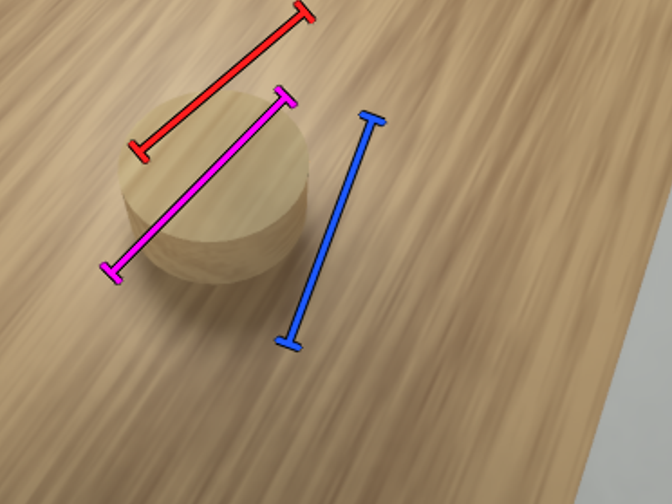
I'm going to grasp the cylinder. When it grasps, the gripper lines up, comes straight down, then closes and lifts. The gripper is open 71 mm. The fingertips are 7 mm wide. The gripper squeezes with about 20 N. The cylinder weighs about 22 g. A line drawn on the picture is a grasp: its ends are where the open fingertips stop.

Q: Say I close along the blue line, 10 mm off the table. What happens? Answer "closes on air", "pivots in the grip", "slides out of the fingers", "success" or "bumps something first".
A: closes on air
